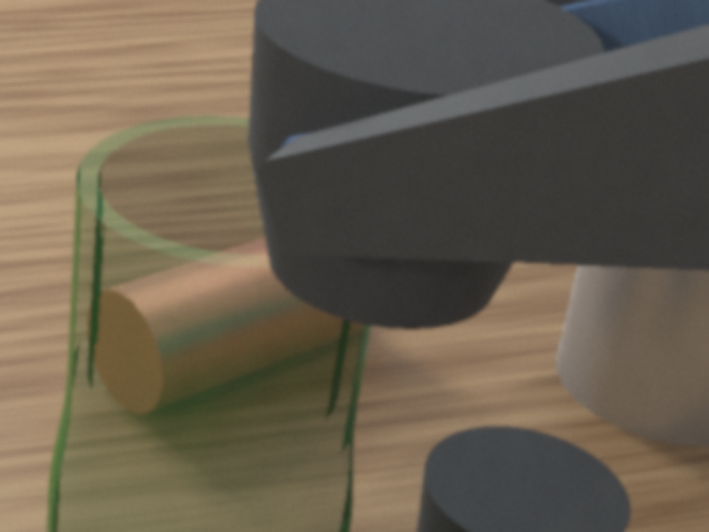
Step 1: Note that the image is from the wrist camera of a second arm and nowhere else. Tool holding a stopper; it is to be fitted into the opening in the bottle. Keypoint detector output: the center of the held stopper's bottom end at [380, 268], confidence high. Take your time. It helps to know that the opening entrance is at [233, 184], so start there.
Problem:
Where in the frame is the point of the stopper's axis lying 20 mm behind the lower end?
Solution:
[416, 76]

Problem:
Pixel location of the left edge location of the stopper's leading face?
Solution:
[269, 252]

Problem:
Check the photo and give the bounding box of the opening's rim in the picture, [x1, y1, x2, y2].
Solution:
[98, 125, 369, 254]

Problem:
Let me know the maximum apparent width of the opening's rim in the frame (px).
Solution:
273 px

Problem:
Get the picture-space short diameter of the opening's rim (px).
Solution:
127 px

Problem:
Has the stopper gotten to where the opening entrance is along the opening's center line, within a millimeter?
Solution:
Yes

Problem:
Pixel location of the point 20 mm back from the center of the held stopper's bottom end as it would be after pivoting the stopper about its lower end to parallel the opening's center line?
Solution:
[414, 77]

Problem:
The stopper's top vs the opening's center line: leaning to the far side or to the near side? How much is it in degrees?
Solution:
Far side, 1 degree

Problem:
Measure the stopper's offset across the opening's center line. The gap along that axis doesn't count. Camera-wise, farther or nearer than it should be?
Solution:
Nearer

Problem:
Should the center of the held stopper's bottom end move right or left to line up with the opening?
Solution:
Left

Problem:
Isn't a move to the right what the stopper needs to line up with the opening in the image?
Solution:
No
